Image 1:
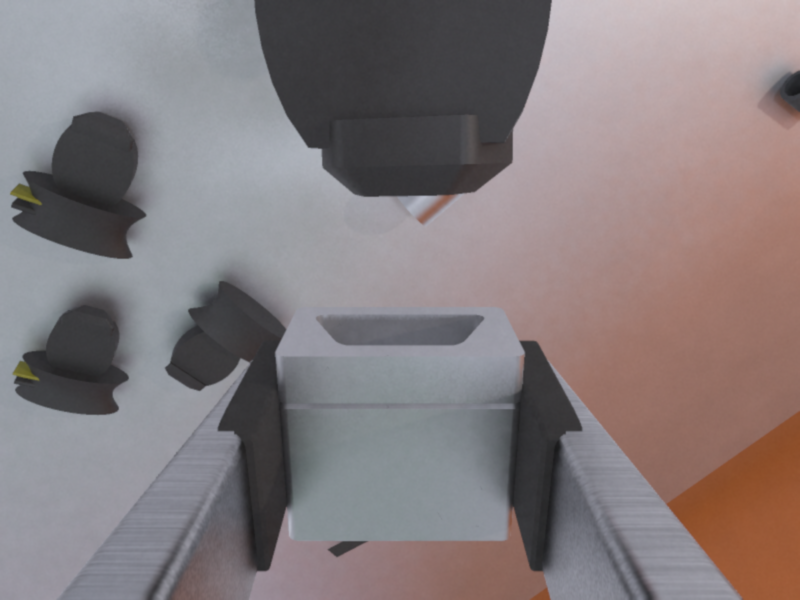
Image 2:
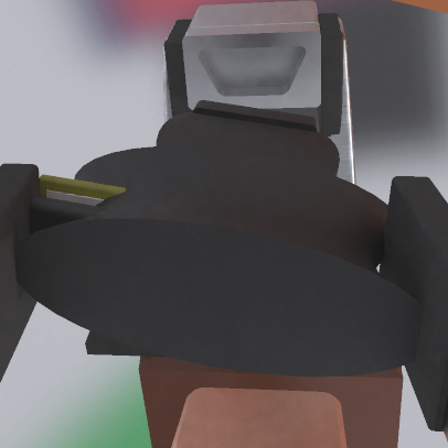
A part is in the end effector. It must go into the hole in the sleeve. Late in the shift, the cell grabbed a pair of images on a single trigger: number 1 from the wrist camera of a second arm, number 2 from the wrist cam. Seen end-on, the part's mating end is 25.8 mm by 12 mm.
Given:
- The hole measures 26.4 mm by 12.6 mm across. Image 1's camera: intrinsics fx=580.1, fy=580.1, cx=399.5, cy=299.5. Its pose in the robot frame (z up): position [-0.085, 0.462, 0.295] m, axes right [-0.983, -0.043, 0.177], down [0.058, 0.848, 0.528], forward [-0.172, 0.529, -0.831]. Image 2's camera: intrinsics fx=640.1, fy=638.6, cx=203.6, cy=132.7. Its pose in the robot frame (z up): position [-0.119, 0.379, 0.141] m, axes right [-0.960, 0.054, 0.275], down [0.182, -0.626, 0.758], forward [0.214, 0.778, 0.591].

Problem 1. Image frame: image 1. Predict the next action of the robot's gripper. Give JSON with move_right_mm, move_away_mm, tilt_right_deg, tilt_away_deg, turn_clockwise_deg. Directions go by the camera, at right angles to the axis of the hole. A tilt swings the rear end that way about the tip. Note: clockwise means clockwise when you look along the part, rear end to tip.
{"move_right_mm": -1.3, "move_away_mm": 5.7, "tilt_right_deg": 2, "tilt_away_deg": -5, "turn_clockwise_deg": -10}
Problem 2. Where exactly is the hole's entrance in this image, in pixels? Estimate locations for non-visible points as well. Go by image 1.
(399, 328)
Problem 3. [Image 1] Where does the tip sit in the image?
(409, 194)
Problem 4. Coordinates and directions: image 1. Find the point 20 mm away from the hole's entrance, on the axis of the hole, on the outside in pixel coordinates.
(399, 193)
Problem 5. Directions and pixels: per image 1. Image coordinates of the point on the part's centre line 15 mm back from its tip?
(407, 69)
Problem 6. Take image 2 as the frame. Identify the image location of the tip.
(254, 128)
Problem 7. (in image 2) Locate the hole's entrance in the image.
(252, 72)
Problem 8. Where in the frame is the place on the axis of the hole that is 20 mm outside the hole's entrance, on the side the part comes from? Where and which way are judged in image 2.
(247, 103)
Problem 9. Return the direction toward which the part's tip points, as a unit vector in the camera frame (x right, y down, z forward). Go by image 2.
[0.15, -0.34, 0.93]
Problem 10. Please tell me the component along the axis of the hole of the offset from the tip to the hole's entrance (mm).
20.6 mm
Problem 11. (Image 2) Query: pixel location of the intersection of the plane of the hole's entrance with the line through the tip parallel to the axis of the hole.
(258, 93)
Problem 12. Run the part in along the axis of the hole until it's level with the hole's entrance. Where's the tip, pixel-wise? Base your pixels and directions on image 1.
(409, 343)
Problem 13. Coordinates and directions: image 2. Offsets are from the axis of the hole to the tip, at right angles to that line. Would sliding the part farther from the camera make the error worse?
Yes
